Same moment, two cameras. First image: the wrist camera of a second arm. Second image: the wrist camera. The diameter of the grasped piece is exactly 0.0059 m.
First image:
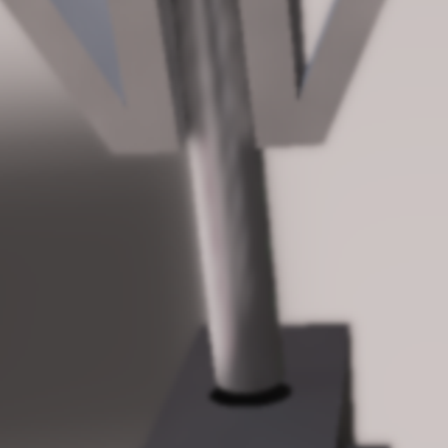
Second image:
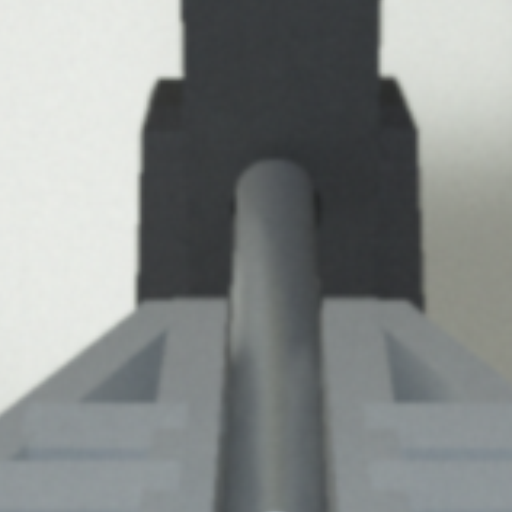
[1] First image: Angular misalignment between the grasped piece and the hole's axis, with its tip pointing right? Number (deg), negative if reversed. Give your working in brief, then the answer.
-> Tip at (251, 380)
30 mm back along its center line: (213, 25)
If it were straight, that would be at (226, 17)
The difference has a component of 13.4 px left
At about 13.16 px/mm, that's 13.4 / 13.16 = 1.0 mm
Its rear end leans asin(1.0 / 30) = 2° that way, so its tip points right
Answer: 2
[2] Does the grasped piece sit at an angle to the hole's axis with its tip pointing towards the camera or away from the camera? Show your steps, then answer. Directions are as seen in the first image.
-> If it were straight, the grasped piece would be seen about 71° from end-on
It's seen about 64° from end-on
Its rear end leans 71 - 64 = 7° towards the camera, so its tip points away from the camera
Answer: Away
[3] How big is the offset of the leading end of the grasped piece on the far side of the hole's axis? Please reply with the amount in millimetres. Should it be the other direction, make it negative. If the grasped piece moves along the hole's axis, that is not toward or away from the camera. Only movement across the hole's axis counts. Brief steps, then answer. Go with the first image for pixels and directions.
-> The first image: tip at (251, 380), hole at (250, 393)
The second image: tip at (275, 190), hole at (276, 209)
Let g be the gap along the axis, d the offset away from the first image's camera, and s the offset to the right in the first image
s ≈ 0.1 mm
In the first image it looks 1.1 mm out along the axis: 0.94 g + 0.34 d = 1.1
In the second image it looks -1.5 mm out along the axis: 0.43 g - 0.9 d - 0.08 s = -1.5
Solving: g = 0.5 mm, d = 1.9 mm
Answer: 1.9
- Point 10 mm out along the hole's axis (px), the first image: (242, 278)
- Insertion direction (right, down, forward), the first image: [0.02, 0.94, 0.34]
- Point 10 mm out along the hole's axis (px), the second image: (279, 269)
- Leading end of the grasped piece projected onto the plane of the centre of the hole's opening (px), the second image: (275, 187)
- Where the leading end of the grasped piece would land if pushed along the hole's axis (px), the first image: (251, 385)
